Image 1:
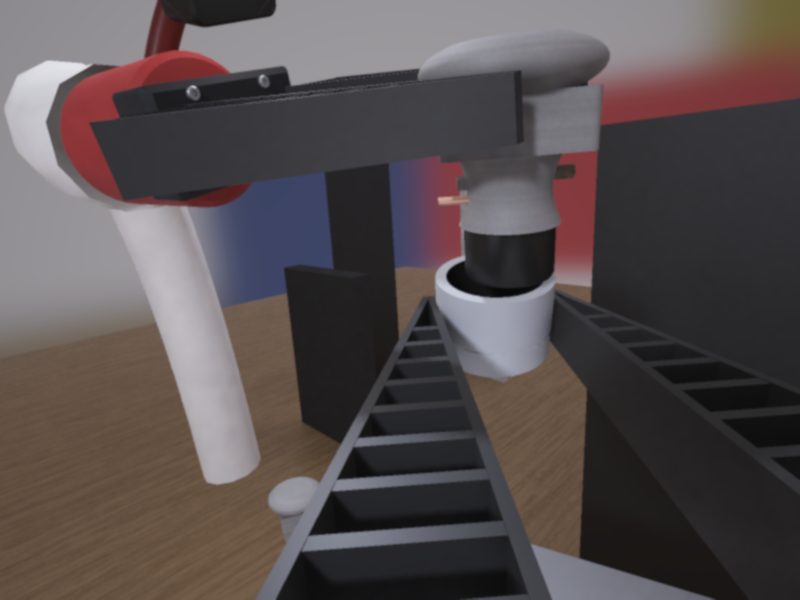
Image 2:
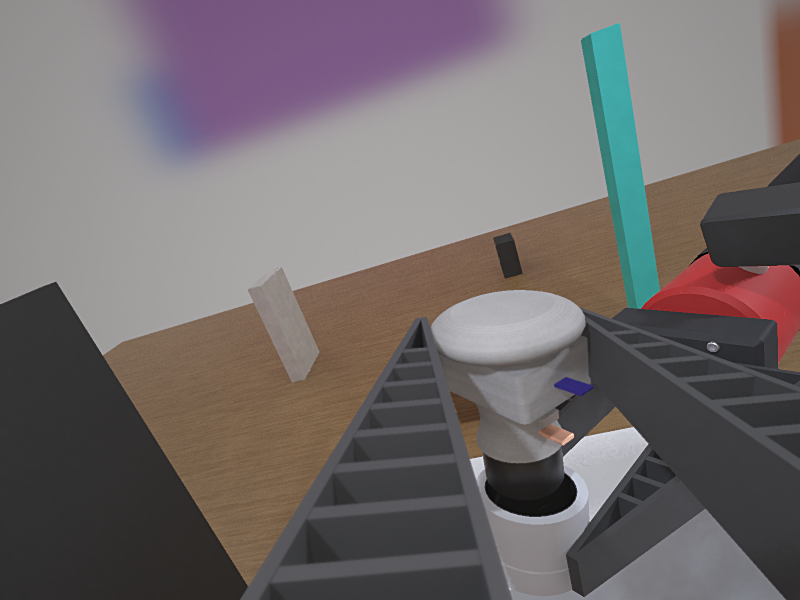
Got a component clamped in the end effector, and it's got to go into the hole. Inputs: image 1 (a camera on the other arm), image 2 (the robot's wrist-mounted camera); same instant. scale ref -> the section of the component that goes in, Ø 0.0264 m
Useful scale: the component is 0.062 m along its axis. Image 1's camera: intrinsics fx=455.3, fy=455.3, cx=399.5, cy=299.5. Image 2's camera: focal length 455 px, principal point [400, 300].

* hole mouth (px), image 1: [494, 275]
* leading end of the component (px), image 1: [508, 273]
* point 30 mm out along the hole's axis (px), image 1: [497, 178]
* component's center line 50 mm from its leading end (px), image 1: [509, 94]
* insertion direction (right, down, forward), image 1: [0.07, 0.88, 0.47]
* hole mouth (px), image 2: [529, 486]
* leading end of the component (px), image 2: [524, 474]
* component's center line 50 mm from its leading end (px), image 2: [506, 342]
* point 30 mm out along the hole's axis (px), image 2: [524, 404]
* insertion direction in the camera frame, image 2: [0.12, 0.97, 0.20]
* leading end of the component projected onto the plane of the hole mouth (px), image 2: [524, 478]
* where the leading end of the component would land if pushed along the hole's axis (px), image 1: [508, 277]

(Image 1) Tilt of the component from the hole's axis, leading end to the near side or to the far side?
near side

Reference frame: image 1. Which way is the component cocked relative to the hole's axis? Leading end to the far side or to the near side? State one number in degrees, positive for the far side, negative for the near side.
-5.7

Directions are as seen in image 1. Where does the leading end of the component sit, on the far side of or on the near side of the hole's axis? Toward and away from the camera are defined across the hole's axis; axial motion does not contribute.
near side

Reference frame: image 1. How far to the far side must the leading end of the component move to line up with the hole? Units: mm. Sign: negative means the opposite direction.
+1.6
